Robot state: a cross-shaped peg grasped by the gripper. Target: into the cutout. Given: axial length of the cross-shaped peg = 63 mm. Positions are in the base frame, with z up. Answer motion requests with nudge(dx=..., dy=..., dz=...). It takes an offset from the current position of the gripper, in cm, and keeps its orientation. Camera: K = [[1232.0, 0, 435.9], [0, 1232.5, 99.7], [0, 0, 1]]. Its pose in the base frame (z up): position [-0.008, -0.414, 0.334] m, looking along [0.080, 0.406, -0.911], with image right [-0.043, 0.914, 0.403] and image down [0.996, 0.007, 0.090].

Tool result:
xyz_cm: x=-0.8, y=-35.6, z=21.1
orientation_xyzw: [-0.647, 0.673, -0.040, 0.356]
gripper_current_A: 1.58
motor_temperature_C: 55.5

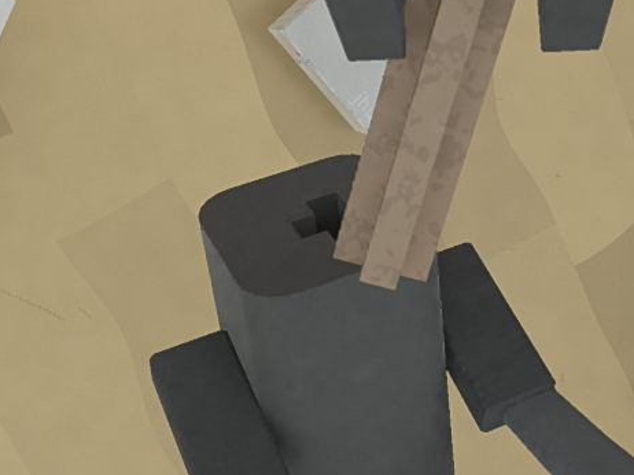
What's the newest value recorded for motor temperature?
55.5 C
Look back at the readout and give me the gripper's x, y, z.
x=-0.8, y=-35.6, z=21.1
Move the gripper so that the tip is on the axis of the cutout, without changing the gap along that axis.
nudge(dx=-0.7, dy=0.0, dz=-1.9)
